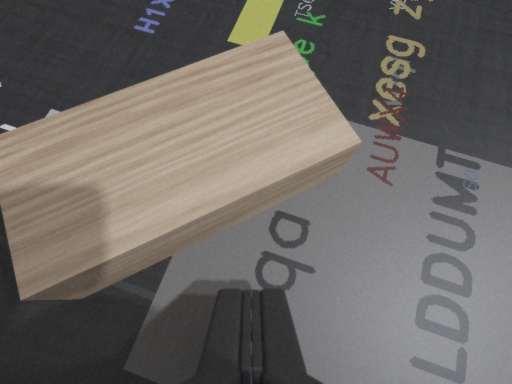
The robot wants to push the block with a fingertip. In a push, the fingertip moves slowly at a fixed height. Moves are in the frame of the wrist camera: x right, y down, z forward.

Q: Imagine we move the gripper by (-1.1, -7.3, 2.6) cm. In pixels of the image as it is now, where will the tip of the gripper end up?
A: (225, 116)

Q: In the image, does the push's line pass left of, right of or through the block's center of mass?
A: Right of it

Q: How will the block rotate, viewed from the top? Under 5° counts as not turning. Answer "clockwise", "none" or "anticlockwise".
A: anticlockwise
